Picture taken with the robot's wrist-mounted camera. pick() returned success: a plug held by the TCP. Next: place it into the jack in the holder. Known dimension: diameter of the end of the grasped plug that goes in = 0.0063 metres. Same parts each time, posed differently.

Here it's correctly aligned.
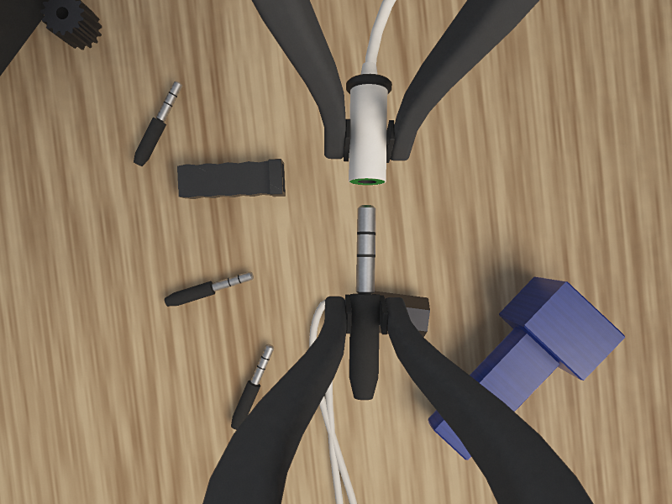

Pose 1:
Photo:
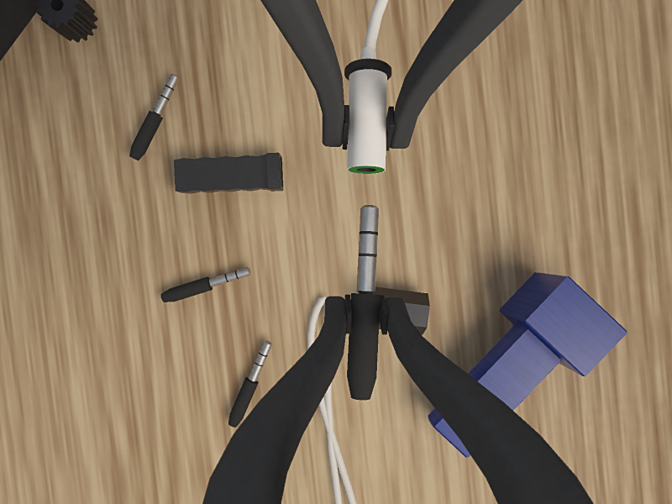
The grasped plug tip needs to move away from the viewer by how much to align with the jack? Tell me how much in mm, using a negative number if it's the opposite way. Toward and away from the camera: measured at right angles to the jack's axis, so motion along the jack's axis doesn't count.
-5.5

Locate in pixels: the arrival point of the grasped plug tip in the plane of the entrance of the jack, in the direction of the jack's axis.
(370, 173)

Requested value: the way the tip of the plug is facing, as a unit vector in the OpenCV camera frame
[0.05, -1.00, 0.07]

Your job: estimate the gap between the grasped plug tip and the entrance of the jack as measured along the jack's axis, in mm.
11.2 mm

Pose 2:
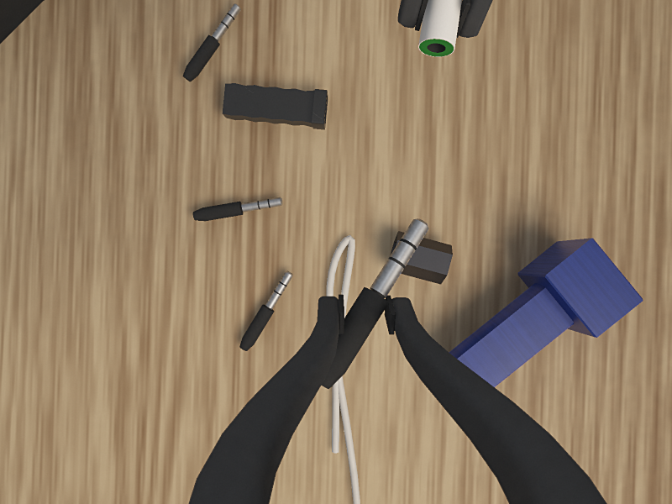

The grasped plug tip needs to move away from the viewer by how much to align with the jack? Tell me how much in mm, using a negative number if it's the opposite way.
-1.1

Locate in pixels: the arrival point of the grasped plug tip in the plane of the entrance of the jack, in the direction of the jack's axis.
(448, 50)

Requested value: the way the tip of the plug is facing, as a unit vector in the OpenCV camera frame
[0.54, -0.83, 0.13]

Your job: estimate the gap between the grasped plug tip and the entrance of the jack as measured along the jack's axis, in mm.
61.8 mm

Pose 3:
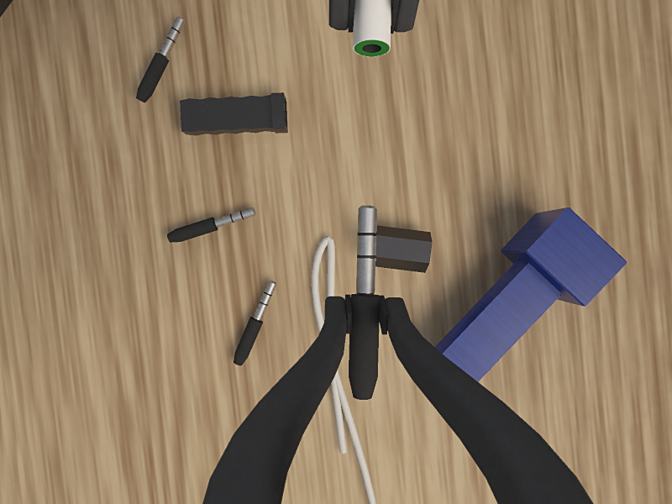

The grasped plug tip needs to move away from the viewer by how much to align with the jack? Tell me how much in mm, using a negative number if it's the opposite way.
1.7

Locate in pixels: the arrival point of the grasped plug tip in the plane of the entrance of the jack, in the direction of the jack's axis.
(370, 46)

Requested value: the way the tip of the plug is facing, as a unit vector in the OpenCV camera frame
[0.03, -1.00, -0.03]

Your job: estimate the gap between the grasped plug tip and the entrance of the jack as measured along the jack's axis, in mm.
54.2 mm

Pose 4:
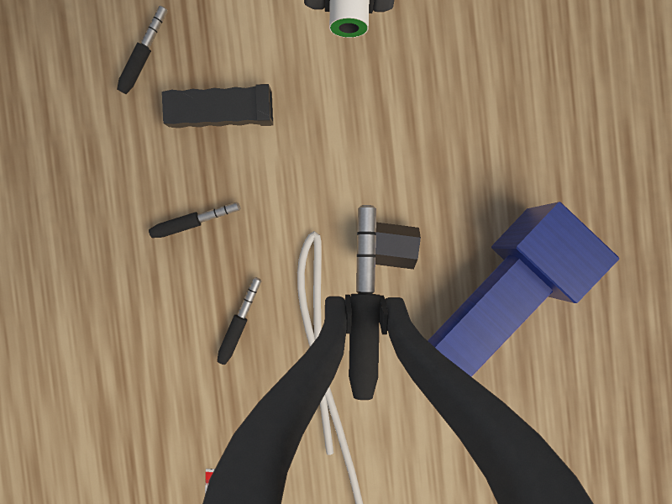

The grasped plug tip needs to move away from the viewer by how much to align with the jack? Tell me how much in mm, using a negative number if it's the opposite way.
-9.4

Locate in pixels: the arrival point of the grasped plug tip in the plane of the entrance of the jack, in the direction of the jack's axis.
(370, 42)

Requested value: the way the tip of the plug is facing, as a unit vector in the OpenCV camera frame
[0.02, -1.00, 0.03]

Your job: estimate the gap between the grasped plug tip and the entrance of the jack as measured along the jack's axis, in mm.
56.3 mm
